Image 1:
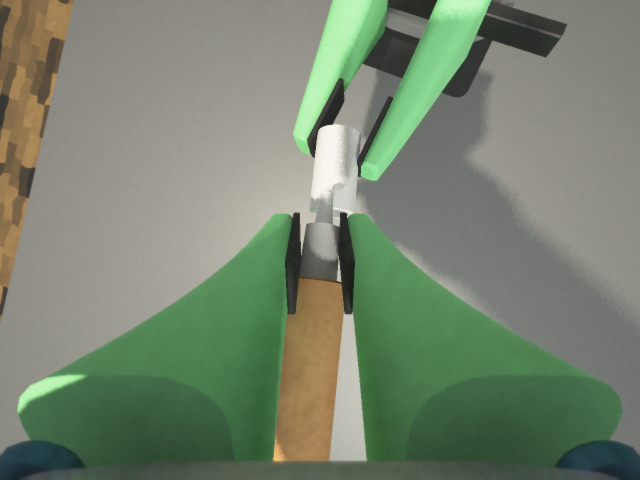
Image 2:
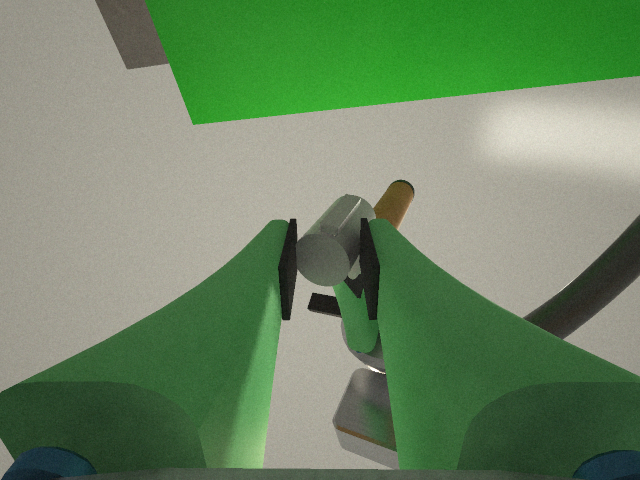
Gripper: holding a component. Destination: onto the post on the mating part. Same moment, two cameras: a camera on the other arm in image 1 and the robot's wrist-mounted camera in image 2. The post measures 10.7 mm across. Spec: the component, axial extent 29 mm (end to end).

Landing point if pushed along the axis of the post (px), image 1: (331, 215)
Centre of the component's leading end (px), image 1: (331, 213)
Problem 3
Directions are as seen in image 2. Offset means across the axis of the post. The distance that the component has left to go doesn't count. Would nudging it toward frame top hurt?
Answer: Yes
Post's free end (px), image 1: (327, 193)
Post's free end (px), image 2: (352, 275)
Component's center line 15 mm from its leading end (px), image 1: (335, 171)
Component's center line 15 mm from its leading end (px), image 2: (337, 237)
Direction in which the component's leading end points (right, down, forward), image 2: [0.36, -0.44, 0.82]
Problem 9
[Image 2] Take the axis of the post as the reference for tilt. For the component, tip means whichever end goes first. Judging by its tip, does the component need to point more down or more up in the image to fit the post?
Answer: down
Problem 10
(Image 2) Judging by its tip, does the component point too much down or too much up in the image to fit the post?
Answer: up
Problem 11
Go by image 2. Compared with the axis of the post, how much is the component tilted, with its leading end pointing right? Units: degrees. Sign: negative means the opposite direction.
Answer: 0.3
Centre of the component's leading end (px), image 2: (352, 217)
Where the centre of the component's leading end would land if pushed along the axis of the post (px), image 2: (353, 216)
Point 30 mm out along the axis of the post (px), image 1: (338, 99)
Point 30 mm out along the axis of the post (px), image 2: (321, 326)
